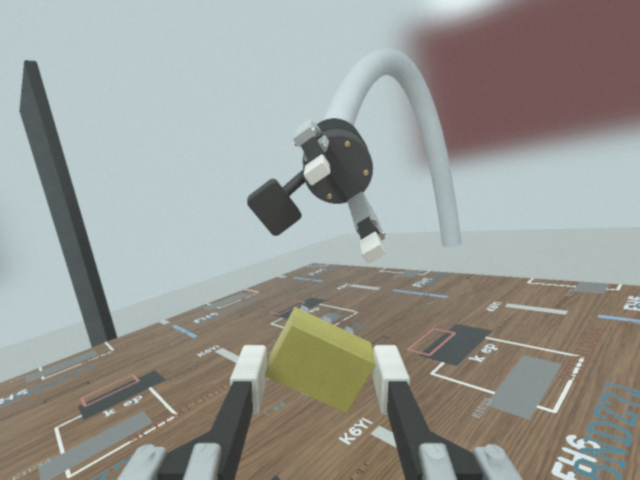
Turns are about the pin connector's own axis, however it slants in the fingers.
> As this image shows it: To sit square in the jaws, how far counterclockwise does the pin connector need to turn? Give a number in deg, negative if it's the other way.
27
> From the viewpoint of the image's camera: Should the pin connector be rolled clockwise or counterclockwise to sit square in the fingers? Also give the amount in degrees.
27° counterclockwise
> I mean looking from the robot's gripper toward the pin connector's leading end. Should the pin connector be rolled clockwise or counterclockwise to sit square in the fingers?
Counterclockwise
